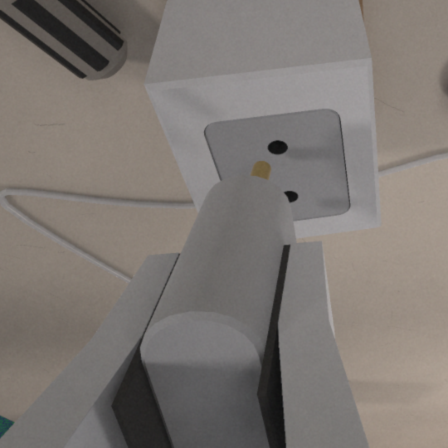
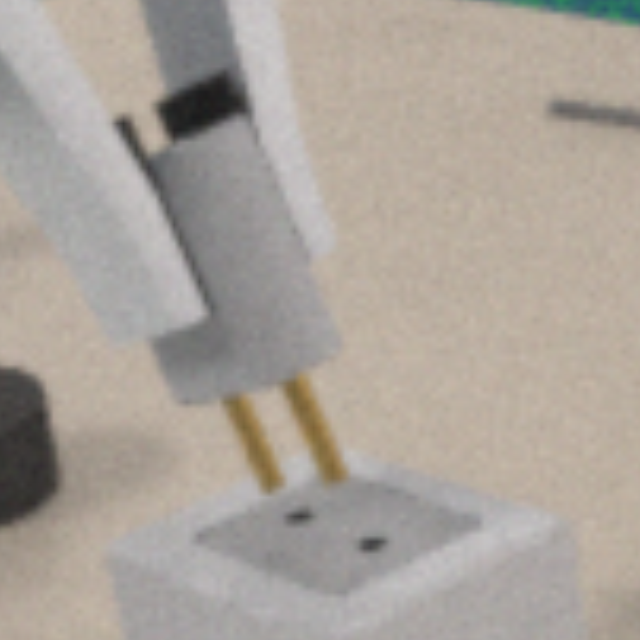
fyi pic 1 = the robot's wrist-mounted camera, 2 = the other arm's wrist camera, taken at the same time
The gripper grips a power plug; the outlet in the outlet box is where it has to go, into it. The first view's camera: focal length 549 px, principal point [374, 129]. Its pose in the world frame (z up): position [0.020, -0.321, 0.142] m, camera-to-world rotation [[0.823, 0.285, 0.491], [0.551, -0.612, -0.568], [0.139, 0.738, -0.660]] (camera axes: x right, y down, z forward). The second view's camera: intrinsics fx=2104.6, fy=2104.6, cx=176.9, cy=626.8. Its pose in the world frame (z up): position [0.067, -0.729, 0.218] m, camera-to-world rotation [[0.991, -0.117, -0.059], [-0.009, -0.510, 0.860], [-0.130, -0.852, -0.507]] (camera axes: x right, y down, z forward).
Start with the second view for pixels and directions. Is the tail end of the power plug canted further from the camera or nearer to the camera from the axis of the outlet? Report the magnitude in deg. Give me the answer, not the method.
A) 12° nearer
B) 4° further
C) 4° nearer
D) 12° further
D
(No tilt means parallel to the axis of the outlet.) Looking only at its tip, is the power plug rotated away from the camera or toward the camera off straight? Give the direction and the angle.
Toward the camera, 12°
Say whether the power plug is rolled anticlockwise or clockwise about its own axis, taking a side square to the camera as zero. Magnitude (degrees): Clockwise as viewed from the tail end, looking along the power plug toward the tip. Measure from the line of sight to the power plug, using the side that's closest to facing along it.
31° anticlockwise
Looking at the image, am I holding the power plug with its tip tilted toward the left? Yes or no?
No
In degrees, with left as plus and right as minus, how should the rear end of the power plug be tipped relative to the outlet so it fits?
-14°
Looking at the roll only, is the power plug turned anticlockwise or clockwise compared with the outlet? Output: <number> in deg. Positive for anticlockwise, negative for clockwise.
0
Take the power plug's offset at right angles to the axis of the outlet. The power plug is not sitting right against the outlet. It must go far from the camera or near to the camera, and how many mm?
Far from the camera, by 2 mm.
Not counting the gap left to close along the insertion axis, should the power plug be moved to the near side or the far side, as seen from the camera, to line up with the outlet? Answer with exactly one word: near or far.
far
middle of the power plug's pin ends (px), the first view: [268, 201]
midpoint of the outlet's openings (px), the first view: [283, 173]
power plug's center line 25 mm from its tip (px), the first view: [251, 267]
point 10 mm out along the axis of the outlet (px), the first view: [284, 202]
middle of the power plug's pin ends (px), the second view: [305, 485]
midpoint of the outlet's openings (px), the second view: [335, 530]
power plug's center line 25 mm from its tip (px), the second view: [243, 344]
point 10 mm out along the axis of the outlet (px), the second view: [325, 475]
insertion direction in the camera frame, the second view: [0.18, 0.88, 0.44]
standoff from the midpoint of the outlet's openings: 9 mm
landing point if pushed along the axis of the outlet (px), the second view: [314, 537]
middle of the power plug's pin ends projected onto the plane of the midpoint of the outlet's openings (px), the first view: [268, 173]
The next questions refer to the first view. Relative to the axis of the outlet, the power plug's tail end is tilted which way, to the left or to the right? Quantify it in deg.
7° left
